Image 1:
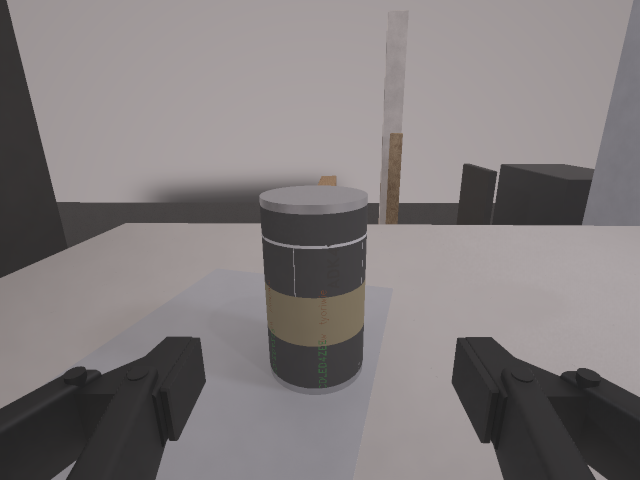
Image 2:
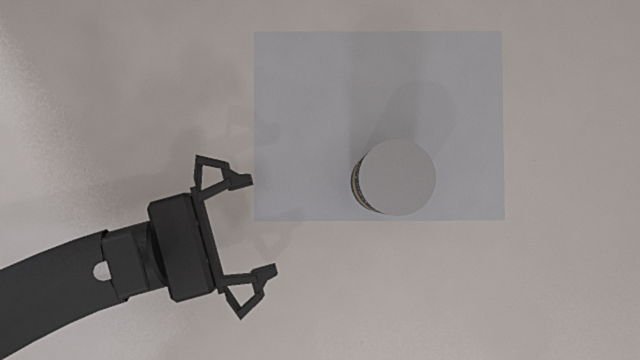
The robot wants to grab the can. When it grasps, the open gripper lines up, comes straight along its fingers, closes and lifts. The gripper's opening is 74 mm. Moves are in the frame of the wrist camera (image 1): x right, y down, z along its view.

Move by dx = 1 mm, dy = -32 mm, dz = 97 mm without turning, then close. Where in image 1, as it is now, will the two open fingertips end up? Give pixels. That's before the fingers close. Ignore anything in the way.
[262, 246] and [390, 245]

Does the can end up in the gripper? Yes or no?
No

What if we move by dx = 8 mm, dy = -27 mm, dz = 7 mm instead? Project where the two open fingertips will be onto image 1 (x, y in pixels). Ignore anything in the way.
[235, 267] and [470, 266]

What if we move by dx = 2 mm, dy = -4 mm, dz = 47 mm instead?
[245, 312] and [417, 312]
